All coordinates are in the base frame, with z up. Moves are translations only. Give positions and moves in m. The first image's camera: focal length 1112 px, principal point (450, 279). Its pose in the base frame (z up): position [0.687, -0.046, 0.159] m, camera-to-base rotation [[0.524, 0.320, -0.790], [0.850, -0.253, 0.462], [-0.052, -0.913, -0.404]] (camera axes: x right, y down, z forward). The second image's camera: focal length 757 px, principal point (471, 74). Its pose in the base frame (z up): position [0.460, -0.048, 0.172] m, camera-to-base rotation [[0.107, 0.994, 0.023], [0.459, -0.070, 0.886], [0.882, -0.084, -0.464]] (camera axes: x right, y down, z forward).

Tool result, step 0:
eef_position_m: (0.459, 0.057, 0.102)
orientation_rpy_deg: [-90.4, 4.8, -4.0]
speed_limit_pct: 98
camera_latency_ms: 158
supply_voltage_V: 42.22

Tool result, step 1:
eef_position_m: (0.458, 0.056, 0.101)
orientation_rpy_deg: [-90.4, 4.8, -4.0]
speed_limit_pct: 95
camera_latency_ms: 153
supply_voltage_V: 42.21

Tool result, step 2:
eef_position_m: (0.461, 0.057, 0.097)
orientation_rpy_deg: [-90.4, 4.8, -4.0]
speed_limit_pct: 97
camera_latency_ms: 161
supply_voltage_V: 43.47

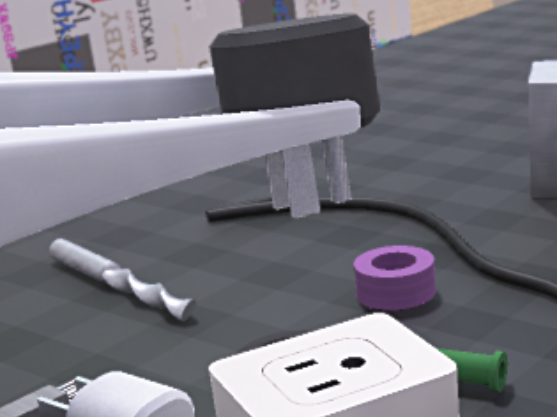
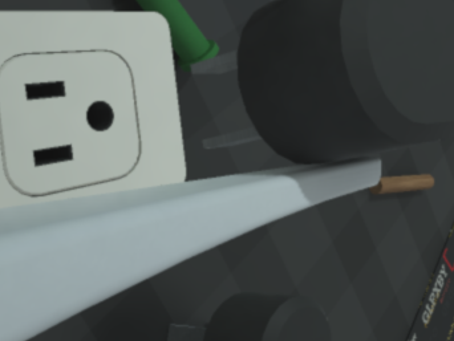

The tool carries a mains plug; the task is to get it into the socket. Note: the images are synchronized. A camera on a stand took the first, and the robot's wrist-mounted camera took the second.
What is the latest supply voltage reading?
43.47 V

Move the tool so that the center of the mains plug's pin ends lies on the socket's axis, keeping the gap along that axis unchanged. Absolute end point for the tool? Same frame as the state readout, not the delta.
(0.461, 0.056, 0.097)

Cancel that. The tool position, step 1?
(0.458, 0.056, 0.101)
